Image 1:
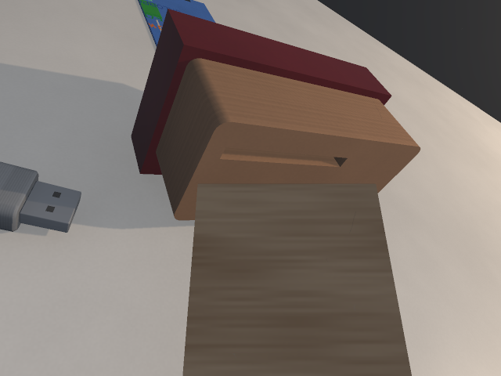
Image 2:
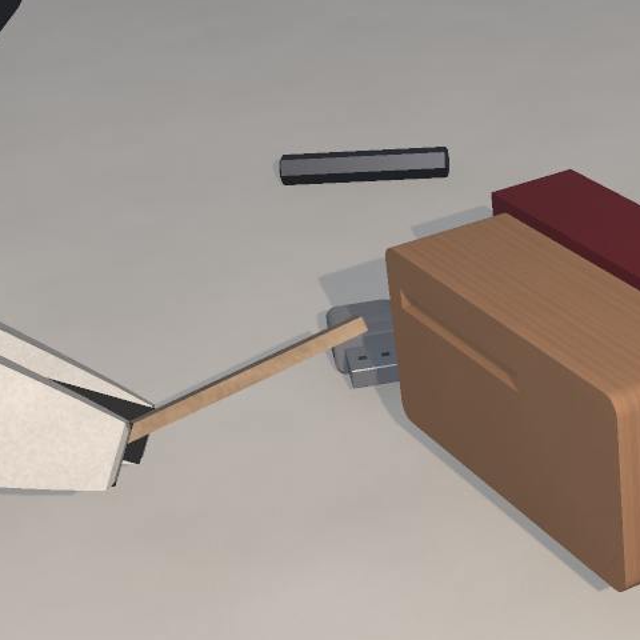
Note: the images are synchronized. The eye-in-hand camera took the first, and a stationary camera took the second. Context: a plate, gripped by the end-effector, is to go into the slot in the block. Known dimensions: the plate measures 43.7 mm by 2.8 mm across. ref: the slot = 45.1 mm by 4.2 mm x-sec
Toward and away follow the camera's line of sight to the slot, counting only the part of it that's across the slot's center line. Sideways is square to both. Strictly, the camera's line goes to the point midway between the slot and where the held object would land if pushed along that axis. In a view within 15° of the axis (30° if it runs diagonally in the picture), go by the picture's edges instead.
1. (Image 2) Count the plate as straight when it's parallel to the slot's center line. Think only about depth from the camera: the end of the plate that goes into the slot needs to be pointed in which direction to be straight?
Away from the camera
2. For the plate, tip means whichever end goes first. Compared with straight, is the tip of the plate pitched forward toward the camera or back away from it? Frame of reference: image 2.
The tip is pitched forward toward the camera.
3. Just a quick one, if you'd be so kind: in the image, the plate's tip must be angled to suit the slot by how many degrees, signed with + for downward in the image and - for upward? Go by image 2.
+7.1°
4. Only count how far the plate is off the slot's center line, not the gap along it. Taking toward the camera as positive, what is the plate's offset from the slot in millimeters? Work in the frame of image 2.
-7.9 mm
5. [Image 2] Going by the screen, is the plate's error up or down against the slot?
The error is up on the screen.
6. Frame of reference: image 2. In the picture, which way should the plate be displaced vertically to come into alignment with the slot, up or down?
Down
